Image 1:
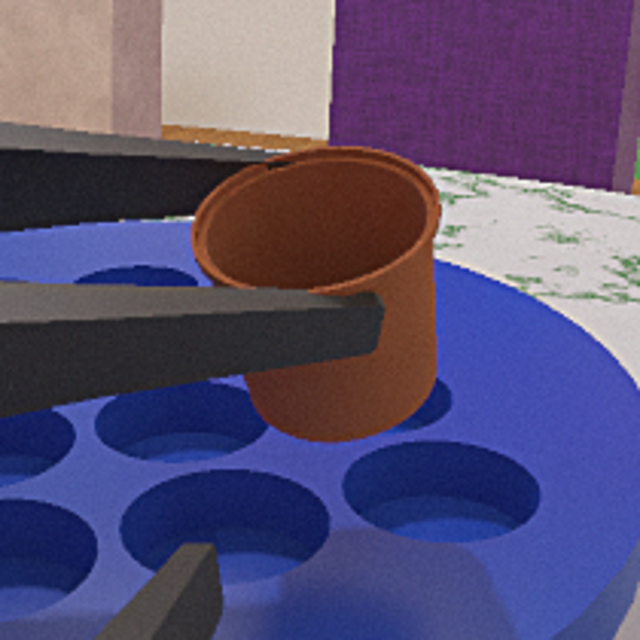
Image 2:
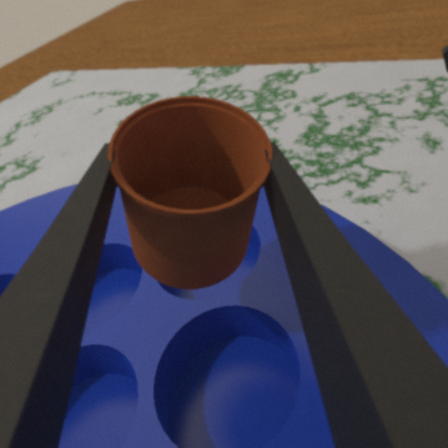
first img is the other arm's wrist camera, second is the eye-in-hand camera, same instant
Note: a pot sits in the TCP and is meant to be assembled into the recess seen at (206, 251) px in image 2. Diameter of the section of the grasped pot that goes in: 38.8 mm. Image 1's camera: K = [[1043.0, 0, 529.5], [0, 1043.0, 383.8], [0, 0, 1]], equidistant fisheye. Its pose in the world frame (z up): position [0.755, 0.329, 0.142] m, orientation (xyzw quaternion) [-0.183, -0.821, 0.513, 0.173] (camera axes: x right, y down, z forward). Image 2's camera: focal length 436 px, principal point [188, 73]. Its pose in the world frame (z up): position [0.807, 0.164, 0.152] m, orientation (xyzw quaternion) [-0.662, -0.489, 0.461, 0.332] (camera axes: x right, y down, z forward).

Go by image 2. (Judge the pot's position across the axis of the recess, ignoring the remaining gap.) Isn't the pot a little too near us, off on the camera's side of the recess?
Yes

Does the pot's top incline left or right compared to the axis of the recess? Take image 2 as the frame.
Right

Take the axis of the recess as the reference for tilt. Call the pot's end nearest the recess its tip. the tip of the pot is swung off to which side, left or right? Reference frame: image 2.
left

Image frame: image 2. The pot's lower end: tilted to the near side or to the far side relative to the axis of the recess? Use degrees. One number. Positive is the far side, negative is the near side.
17

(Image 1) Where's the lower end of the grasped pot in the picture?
[342, 372]

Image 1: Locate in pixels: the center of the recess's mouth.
[441, 487]

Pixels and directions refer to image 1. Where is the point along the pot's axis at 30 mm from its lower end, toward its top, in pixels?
[321, 254]

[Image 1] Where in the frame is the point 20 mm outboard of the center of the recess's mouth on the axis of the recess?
[446, 408]

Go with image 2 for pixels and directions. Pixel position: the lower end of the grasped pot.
[189, 232]

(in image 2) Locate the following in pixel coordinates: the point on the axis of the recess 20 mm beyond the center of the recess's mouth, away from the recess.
[192, 213]

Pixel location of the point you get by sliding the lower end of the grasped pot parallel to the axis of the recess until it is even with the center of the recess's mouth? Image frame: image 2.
[215, 300]

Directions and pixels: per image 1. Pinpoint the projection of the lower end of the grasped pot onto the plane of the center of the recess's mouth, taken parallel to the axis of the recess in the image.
[340, 505]

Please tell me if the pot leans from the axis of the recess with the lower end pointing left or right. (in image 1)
Right

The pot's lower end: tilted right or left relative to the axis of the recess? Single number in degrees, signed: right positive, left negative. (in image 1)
8
